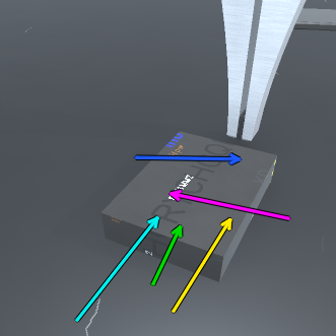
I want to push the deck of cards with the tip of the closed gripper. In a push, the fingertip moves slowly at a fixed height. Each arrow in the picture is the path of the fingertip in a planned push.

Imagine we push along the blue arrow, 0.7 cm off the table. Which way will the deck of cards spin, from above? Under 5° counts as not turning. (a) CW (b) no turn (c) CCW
a
